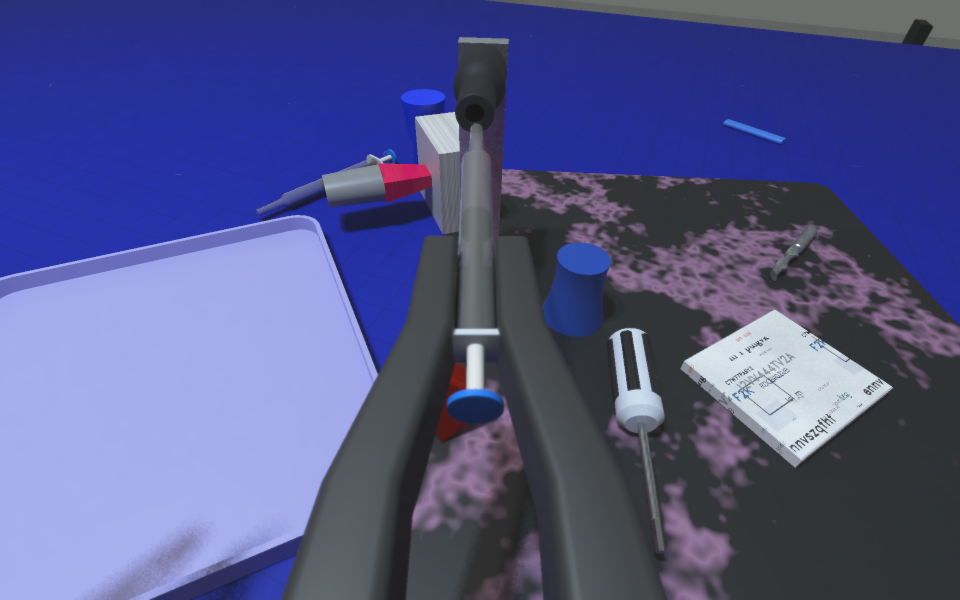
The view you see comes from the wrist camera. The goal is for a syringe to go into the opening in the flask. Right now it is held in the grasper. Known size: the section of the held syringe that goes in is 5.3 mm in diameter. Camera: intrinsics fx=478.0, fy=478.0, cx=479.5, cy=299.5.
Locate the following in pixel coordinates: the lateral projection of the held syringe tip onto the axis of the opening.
x=473, y=117
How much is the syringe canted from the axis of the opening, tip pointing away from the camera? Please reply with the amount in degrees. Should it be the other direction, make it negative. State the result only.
-5
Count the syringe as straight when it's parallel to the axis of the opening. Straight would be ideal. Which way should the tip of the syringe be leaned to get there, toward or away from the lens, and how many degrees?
Away from the lens, 5°
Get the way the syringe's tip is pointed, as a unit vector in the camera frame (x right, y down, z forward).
[0.00, -0.75, 0.66]
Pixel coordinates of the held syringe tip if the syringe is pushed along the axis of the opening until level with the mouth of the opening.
x=477, y=125
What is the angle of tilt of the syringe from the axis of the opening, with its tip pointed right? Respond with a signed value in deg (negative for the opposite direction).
-5
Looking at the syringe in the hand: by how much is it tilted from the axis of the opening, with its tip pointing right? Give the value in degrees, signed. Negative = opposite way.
-5
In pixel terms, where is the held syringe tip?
x=476, y=129
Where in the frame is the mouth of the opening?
x=474, y=114
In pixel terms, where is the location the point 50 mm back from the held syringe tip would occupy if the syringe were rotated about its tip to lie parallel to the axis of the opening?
x=464, y=203
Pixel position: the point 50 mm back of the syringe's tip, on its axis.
x=476, y=219
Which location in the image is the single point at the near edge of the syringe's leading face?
x=477, y=123
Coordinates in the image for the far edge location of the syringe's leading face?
x=475, y=134
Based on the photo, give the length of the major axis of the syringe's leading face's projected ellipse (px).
12 px
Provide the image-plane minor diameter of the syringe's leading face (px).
11 px
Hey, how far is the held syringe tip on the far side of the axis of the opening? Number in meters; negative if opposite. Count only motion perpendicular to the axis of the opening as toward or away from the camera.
+0.0037
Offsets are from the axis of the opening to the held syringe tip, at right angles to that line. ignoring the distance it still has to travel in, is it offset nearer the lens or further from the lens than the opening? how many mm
further from the lens, 3.7 mm
